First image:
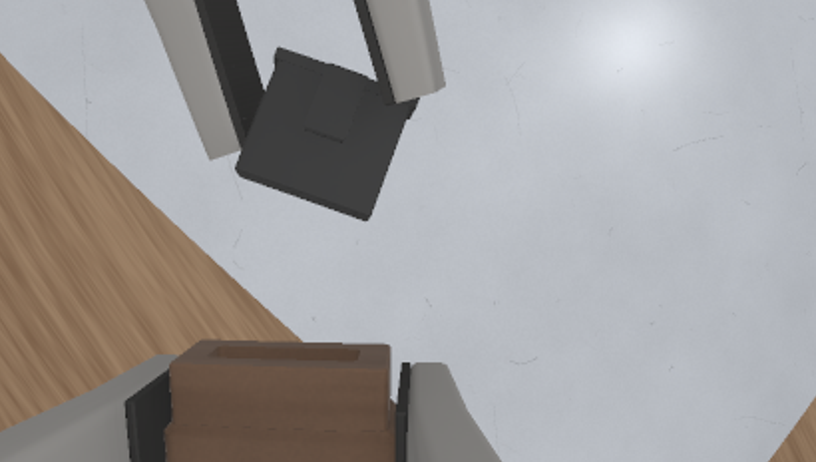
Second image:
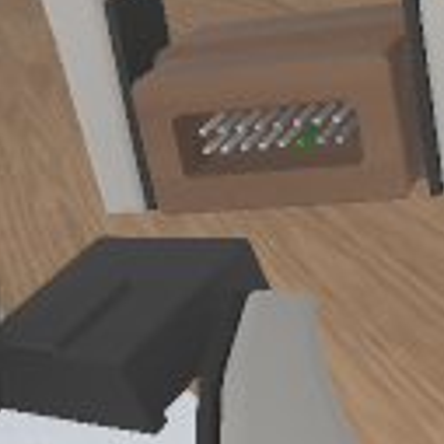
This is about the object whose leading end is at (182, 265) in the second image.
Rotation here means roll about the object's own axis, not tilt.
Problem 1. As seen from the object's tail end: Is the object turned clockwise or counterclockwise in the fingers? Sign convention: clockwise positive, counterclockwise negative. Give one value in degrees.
-26
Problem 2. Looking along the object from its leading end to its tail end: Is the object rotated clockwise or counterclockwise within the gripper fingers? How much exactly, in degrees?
clockwise, 26 degrees
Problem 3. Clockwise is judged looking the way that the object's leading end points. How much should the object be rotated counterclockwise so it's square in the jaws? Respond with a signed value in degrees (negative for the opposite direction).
-26
